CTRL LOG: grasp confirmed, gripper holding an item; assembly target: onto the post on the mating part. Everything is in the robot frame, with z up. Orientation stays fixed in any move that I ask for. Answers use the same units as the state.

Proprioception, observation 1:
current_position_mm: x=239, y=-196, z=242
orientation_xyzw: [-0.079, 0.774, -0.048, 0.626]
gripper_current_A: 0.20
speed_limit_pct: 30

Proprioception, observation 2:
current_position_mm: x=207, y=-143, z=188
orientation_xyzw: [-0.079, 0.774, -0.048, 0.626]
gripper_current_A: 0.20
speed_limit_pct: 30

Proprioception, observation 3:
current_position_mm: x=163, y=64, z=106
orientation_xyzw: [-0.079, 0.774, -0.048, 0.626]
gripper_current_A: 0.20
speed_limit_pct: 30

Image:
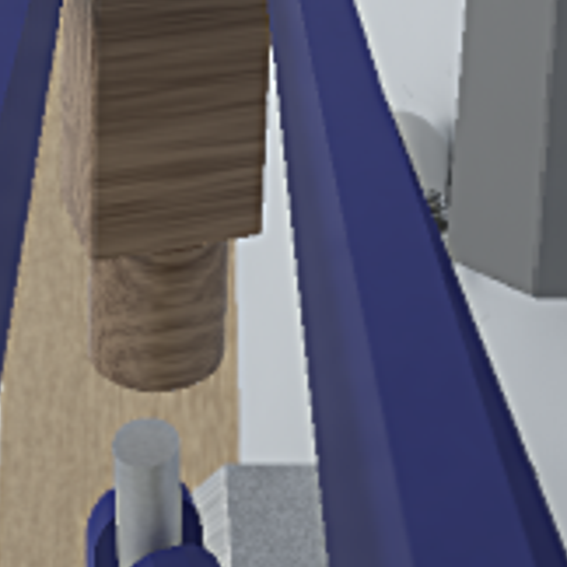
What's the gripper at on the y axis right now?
64 mm
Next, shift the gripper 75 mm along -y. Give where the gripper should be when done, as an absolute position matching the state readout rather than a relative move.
x=163, y=-11, z=106
